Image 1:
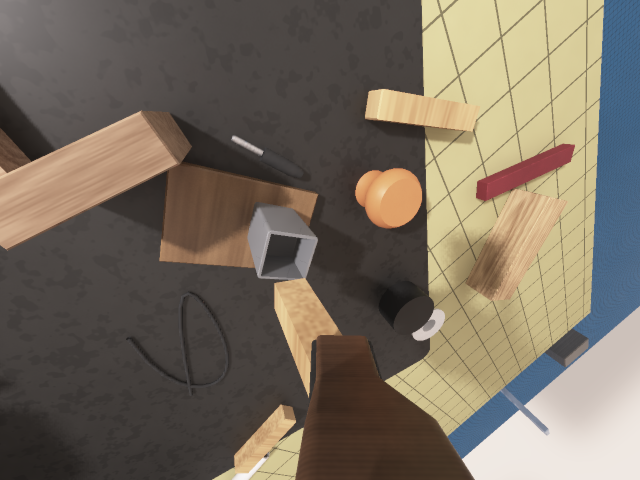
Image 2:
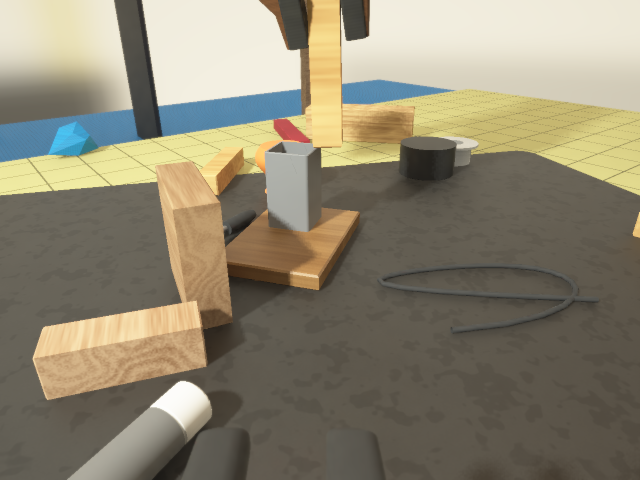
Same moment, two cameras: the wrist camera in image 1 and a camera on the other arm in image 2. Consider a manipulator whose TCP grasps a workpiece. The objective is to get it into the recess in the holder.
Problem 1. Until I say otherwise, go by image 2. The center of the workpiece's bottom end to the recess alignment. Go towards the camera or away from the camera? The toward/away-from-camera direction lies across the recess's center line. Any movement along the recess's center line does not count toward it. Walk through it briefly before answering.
Image 2: tip at [328, 144], recess at [293, 147]
Image 1: tip at [289, 292], recess at [288, 257]
Let g be the gap along the axis, d the offset away from image 2's camera, and s the offset to the right in image 2
s ≈ 19.4 mm
In image 2 it looks 1.2 mm out along the axis: 0.97 g + 0.26 d - 0.01 s = 1.2
In image 1 it looks -7.7 mm across the axis (right is positive): 0.95 d - 0.32 s = -7.7
Solving: g = 1.9 mm, d = -1.6 mm
=> Away
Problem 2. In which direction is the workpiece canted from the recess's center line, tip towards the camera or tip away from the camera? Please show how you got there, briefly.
If it were straight, the workpiece would be seen about 75° from end-on
It's seen about 78° from end-on
Its tail end leans 78 - 75 = 3° away from the camera, so its tip points towards the camera
=> Towards
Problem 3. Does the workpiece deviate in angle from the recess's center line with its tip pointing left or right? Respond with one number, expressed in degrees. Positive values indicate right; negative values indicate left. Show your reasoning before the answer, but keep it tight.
Tip at [328, 144]
50 mm back along its center line: [325, 47]
If it were straight, that would be at [328, 47]
The difference has a component of 2.7 px left
At about 1.96 px/mm, that's 2.7 / 1.96 = 1.4 mm
Its tail end leans asin(1.4 / 50) = 2° that way, so its tip points right
=> 2
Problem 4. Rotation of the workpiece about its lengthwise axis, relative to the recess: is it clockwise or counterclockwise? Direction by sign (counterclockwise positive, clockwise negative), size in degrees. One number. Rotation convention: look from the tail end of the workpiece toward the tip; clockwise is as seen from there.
13
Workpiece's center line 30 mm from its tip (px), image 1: [310, 333]
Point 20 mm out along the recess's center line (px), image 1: [300, 280]
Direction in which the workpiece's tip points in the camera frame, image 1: [-0.39, -0.39, 0.84]
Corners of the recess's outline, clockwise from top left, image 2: [266, 151], [282, 141], [318, 144], [305, 154]
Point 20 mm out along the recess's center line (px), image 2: [292, 111]
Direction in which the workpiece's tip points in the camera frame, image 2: [0.03, 0.92, 0.40]
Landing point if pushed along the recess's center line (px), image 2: [328, 148]
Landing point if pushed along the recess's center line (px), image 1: [288, 290]
